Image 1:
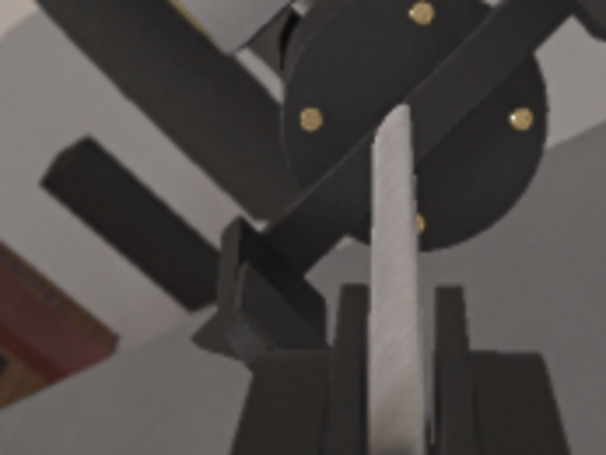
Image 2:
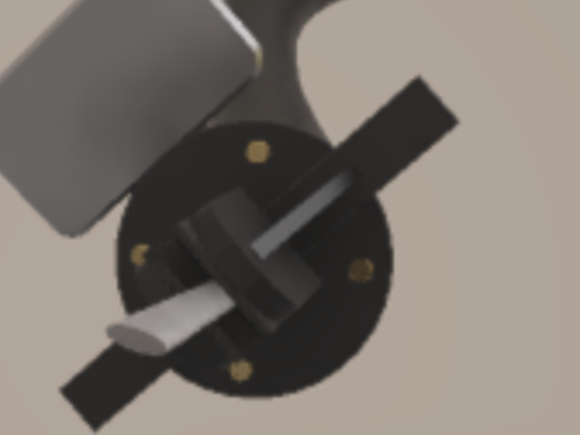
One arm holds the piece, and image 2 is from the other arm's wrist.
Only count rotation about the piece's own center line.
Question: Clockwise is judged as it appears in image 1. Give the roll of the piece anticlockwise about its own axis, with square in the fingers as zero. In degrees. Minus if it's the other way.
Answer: -32
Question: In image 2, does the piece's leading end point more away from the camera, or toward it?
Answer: toward
